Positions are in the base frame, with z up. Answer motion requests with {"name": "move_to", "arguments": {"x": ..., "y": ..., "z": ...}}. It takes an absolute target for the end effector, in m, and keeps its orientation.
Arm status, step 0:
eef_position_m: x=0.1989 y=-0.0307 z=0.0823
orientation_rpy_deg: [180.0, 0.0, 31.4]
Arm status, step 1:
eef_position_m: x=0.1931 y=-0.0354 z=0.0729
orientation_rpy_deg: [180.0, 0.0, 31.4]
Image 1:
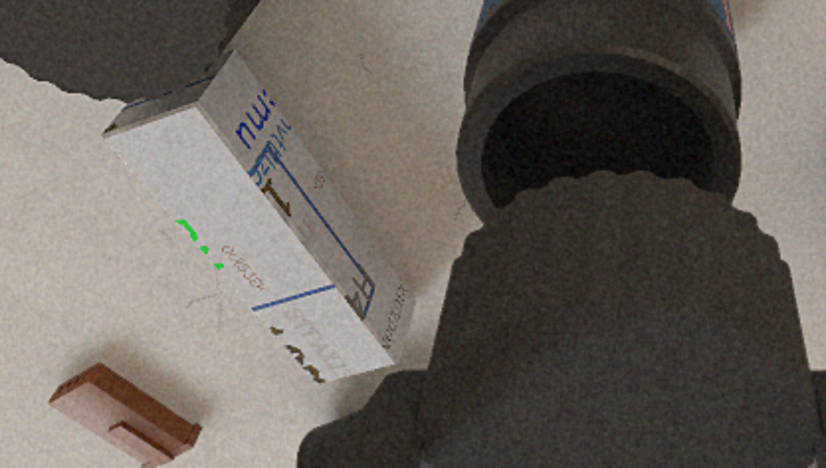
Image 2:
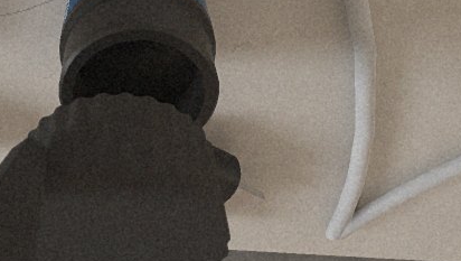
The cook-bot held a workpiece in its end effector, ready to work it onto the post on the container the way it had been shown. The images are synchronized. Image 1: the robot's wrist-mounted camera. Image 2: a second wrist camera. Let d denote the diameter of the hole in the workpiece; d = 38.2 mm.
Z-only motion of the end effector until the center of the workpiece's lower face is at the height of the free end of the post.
{"name": "move_to", "arguments": {"x": 0.1931, "y": -0.0354, "z": 0.0574}}
